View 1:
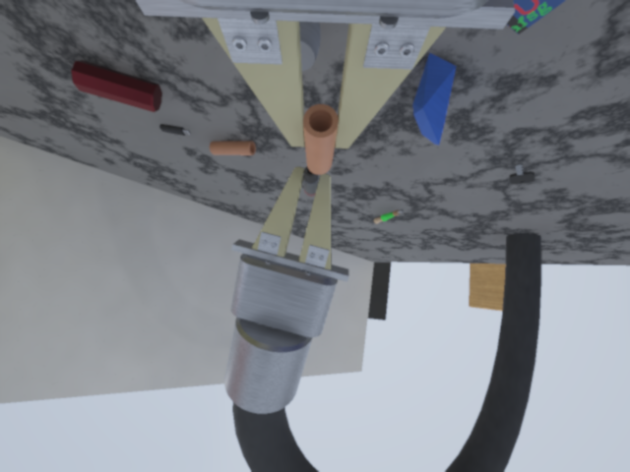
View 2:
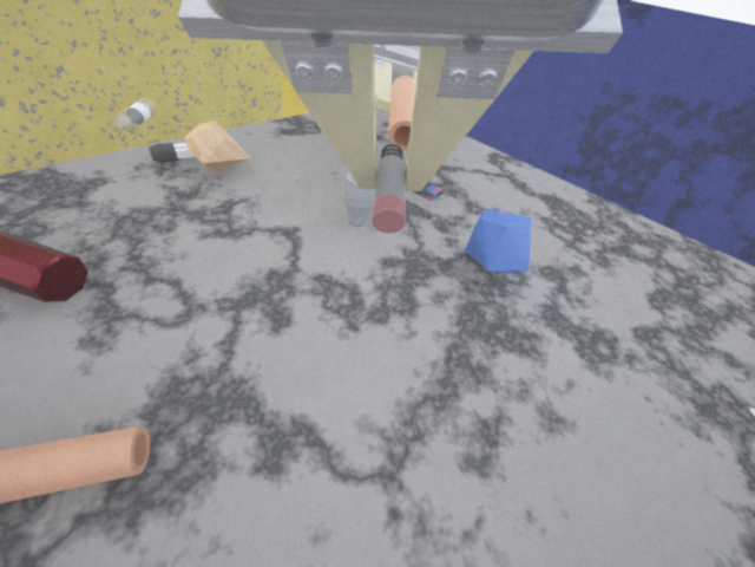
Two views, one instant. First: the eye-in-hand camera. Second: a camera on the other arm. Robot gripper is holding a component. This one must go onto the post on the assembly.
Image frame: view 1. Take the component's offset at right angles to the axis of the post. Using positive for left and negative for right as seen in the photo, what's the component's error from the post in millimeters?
-6 mm

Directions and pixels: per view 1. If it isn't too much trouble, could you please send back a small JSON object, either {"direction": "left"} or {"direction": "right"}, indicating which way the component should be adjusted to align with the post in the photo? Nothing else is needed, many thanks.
{"direction": "left"}

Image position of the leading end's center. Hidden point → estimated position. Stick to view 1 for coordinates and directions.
(319, 162)

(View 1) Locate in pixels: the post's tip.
(310, 170)

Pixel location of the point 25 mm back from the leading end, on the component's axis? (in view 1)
(319, 147)

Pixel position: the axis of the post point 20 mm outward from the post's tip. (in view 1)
(309, 160)

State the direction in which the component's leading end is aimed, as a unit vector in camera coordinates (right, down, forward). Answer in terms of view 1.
[-0.01, 0.11, 0.99]

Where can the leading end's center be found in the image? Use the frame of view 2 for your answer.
(404, 136)

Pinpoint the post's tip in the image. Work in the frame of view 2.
(392, 150)

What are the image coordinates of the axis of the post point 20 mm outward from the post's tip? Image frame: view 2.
(393, 129)

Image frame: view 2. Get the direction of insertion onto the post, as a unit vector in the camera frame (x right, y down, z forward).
[-0.05, 0.79, -0.61]

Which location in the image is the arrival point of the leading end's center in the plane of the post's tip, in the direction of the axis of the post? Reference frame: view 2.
(404, 153)

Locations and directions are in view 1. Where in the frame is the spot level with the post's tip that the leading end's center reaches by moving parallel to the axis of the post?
(319, 170)

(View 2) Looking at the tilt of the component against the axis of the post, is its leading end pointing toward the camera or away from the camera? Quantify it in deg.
0°

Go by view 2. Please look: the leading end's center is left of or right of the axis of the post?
right
